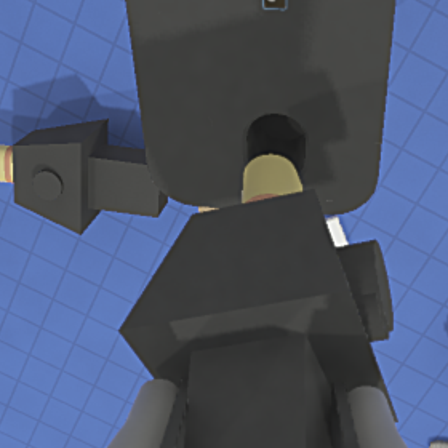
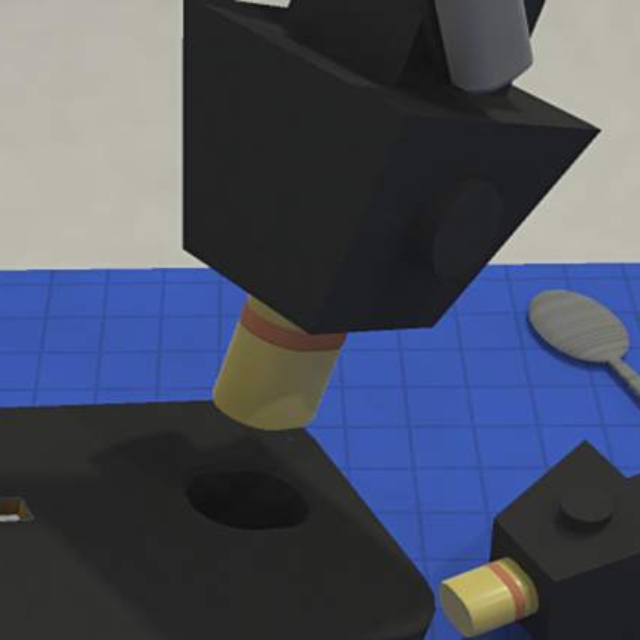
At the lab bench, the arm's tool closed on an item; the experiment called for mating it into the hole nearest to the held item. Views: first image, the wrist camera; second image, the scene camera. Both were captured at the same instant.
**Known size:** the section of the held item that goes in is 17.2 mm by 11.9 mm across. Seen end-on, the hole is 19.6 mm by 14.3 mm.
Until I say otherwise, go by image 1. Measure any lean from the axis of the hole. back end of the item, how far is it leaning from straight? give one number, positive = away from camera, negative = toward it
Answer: +6°

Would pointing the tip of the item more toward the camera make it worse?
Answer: Yes

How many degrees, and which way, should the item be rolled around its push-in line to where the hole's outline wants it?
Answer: 16° clockwise.

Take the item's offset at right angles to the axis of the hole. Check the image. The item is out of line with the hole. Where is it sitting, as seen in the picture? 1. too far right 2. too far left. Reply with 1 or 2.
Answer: 1

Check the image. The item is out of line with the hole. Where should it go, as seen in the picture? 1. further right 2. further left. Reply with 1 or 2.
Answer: 2

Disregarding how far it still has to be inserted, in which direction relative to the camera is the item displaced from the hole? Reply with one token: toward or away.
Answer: toward

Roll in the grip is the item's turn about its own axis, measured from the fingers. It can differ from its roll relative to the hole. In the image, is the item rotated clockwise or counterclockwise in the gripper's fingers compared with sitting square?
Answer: counterclockwise

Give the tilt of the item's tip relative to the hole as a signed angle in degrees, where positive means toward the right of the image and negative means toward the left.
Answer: -6°

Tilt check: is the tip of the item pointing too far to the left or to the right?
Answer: left

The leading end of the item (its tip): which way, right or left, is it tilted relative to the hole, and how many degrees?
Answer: Left, 6°
